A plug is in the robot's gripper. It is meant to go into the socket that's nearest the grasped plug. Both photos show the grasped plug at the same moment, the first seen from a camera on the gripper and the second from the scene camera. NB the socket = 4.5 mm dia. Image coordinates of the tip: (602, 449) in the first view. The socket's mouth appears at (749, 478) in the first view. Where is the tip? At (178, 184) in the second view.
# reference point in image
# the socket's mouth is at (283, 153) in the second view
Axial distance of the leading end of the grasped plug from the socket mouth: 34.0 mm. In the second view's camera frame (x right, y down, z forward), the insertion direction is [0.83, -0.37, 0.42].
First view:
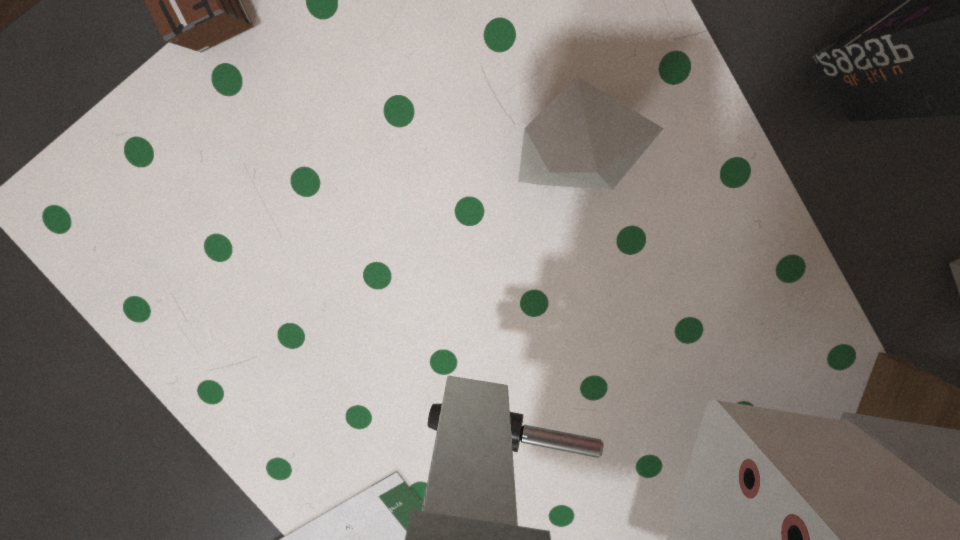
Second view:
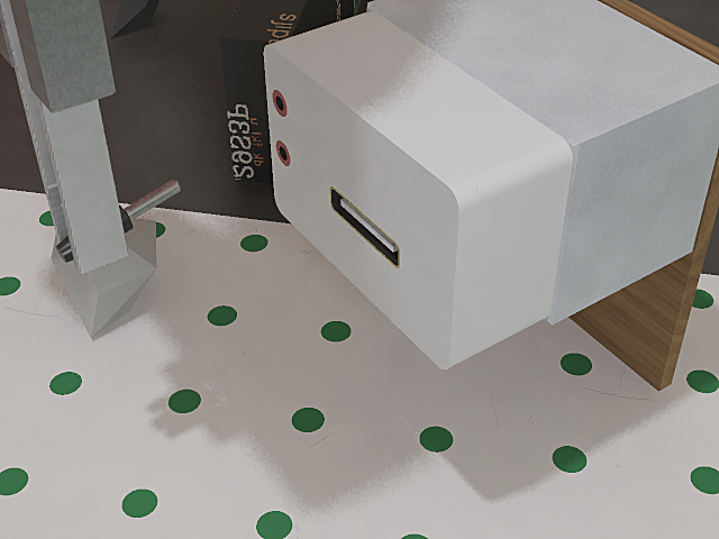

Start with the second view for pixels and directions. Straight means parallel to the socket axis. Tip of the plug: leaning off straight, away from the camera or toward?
Toward
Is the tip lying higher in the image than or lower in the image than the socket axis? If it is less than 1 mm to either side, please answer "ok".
Higher
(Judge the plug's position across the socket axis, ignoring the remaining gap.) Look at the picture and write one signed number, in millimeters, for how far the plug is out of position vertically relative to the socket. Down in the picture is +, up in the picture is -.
-2 mm
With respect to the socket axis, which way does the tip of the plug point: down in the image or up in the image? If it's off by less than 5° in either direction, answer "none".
Up
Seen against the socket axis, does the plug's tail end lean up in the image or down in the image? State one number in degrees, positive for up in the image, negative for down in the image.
-9.9
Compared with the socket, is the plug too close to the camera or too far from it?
Too far
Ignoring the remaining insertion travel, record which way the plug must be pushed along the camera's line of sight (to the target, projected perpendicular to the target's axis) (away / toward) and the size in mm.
Toward, 1 mm
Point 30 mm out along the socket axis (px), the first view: (616, 457)
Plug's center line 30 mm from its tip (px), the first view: (468, 422)
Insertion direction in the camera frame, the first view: [0.99, 0.16, 0.02]
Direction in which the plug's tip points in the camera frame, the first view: [0.98, 0.14, -0.16]
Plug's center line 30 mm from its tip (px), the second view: (88, 238)
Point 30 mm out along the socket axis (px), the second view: (194, 187)
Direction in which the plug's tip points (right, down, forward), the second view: [0.78, -0.53, 0.34]
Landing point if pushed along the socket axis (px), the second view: (279, 146)
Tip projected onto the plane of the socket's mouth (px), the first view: (755, 473)
